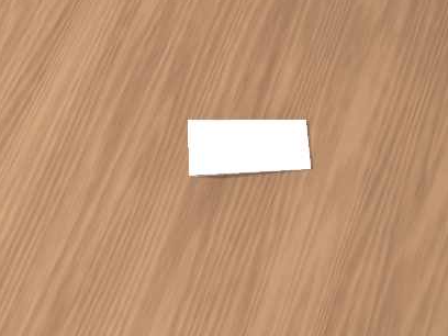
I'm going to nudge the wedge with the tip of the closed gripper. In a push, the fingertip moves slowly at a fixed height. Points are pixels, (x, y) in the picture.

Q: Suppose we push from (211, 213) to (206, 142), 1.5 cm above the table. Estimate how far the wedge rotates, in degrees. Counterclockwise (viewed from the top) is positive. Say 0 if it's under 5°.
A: -48
